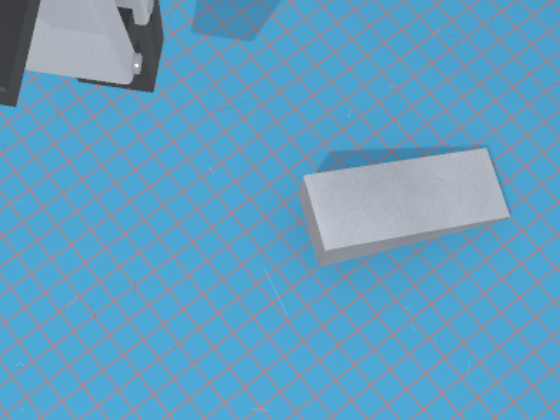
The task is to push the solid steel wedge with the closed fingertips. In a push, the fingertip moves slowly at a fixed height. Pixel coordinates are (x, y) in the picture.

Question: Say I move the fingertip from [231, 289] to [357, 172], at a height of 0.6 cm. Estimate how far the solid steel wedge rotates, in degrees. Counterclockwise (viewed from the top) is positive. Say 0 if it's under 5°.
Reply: -31
